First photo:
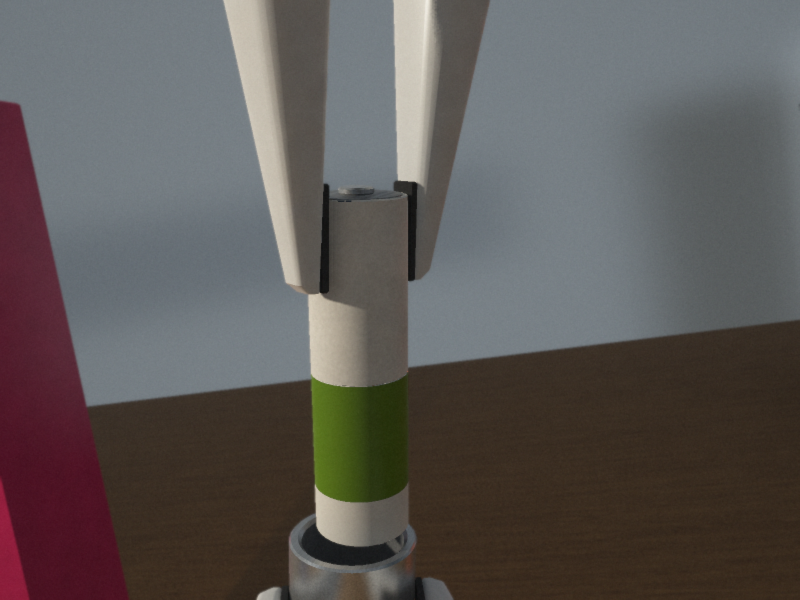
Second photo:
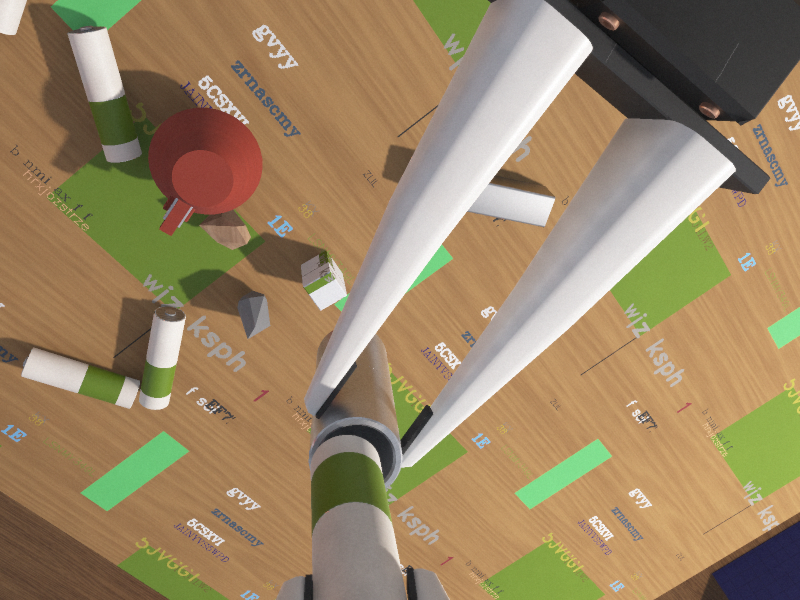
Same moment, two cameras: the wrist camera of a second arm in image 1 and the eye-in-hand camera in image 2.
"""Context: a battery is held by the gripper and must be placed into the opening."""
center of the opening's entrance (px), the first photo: x=353, y=535
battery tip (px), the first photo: x=362, y=522
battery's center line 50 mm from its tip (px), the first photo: x=357, y=276
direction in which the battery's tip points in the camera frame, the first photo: [0.00, 0.97, 0.24]
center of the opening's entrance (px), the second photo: x=355, y=460
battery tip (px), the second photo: x=345, y=465
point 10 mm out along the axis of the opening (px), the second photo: x=356, y=480
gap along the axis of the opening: 1.7 mm
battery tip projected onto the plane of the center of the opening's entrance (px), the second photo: x=345, y=462
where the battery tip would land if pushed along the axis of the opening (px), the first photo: x=362, y=530

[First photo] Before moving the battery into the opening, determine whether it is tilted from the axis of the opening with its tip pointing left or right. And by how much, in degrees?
right, 2°

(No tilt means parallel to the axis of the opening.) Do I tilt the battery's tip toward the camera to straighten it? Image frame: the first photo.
Yes.

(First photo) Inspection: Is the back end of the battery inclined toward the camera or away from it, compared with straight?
The back end is inclined 2° toward the camera.

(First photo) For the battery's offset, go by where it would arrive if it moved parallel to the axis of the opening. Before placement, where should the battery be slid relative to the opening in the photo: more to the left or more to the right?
It should be slid more to the left.

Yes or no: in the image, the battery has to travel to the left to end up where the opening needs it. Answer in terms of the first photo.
Yes

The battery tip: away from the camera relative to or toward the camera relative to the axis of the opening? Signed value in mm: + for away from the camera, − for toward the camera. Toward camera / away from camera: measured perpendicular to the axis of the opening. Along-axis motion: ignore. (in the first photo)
2.1

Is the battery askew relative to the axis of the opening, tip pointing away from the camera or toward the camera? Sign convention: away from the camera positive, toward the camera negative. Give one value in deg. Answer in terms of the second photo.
1

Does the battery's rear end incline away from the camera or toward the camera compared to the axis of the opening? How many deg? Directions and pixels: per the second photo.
toward, 1°
